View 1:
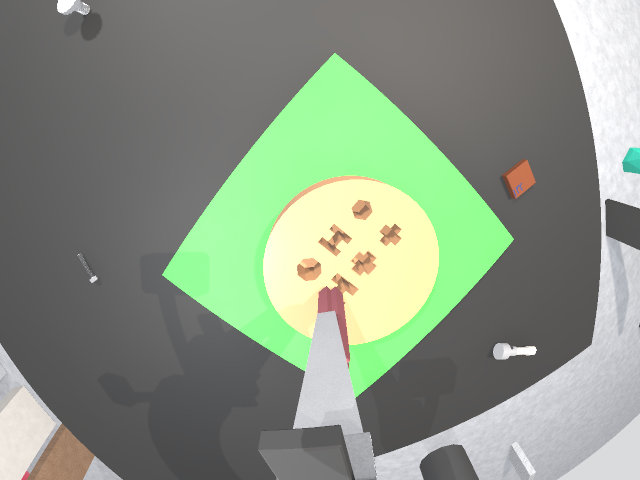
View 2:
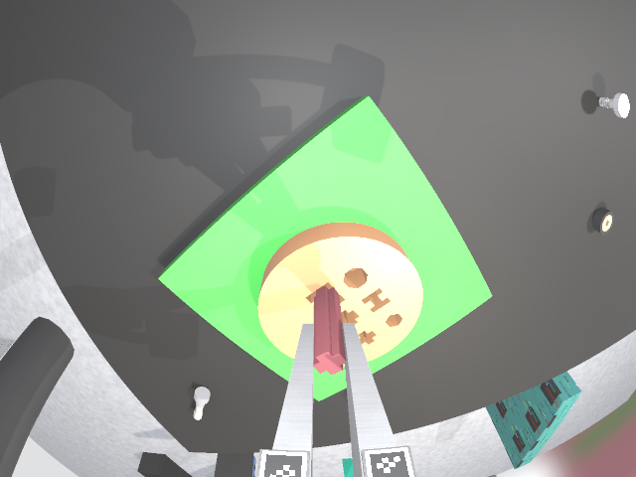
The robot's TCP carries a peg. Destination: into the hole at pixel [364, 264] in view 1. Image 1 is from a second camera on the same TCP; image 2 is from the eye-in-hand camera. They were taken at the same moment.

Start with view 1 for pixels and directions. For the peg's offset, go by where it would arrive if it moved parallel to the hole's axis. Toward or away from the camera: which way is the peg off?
Away from the camera
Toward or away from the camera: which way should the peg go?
Toward the camera
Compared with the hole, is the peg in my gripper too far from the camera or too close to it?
It's too far from the camera.
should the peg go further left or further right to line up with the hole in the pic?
further right
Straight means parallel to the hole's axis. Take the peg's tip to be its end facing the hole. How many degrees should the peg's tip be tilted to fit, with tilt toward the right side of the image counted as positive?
-5°
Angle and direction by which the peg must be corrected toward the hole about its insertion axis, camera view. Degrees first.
8° counterclockwise
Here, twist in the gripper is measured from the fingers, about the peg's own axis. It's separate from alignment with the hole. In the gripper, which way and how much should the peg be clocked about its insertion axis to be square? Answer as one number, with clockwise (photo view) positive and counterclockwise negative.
32°
